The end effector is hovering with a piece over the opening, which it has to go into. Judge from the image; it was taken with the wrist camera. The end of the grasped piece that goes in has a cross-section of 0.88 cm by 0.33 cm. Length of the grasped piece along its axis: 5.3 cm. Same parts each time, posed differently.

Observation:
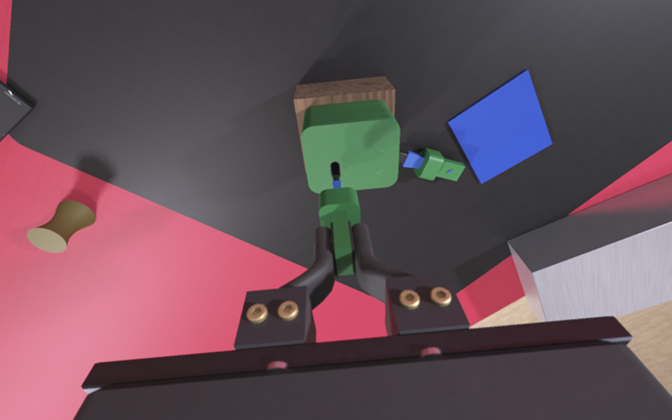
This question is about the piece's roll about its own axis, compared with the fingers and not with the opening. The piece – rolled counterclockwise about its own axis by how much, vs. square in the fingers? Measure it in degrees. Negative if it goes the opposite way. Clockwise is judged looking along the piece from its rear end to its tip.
0
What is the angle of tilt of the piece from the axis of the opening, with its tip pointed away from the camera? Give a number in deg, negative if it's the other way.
0
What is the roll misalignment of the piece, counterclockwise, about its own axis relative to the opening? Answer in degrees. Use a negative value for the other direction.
0
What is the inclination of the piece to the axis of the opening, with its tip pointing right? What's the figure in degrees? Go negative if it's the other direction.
0
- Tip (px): (336, 182)
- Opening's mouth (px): (335, 170)
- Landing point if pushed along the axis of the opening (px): (335, 170)
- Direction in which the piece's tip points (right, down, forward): [-0.05, -0.59, 0.81]

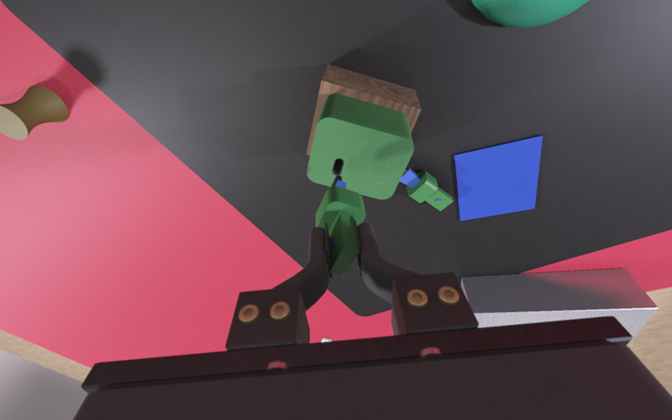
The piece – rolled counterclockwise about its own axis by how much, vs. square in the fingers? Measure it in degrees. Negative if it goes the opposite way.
-27
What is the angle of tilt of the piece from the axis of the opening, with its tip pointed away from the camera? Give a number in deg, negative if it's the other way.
+5
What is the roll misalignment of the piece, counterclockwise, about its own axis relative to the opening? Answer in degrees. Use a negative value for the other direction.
-9
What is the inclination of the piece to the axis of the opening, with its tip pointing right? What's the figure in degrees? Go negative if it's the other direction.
-7
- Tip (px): (336, 182)
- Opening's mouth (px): (337, 167)
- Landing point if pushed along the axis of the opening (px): (338, 169)
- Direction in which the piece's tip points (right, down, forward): [-0.05, -0.59, 0.81]

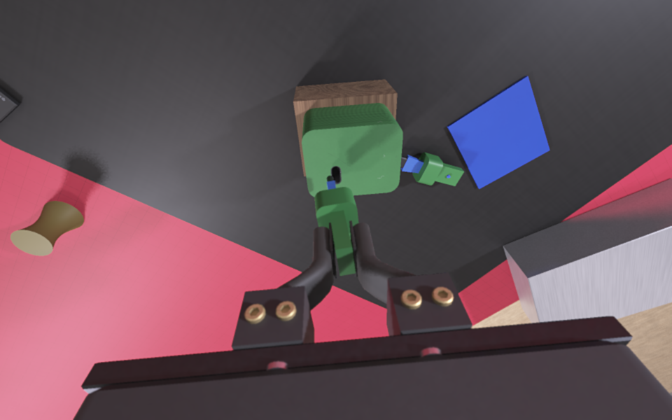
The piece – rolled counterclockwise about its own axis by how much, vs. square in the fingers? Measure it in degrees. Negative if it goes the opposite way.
+3
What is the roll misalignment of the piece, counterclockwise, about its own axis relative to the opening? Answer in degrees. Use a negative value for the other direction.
+4
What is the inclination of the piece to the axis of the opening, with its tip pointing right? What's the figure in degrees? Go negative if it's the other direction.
-3
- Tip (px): (330, 182)
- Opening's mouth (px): (336, 175)
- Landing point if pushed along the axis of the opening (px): (329, 175)
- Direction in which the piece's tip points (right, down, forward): [-0.11, -0.58, 0.80]

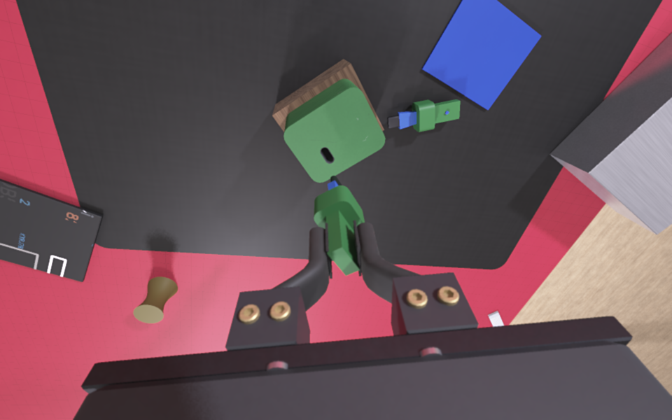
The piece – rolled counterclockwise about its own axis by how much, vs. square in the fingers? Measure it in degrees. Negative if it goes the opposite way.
+25
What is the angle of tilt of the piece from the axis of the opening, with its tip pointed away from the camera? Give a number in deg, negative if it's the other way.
-4
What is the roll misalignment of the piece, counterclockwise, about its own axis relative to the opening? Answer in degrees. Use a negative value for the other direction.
0
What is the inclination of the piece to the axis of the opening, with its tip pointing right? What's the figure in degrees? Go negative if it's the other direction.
+5
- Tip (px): (336, 182)
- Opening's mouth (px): (327, 155)
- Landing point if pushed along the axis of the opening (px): (330, 160)
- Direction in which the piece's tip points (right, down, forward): [-0.05, -0.59, 0.81]

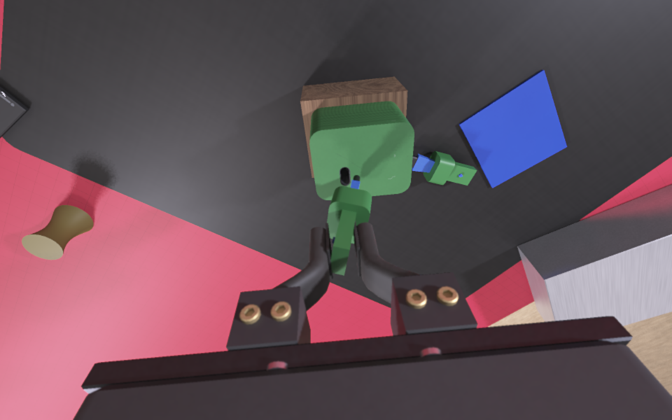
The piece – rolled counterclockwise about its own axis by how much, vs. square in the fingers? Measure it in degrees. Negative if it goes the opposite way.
-12
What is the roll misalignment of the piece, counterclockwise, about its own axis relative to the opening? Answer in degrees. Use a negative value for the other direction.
-12
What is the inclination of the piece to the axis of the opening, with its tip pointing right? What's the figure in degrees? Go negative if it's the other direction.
+12
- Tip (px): (355, 182)
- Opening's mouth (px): (345, 176)
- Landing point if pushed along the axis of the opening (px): (355, 178)
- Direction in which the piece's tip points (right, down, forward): [0.16, -0.58, 0.79]
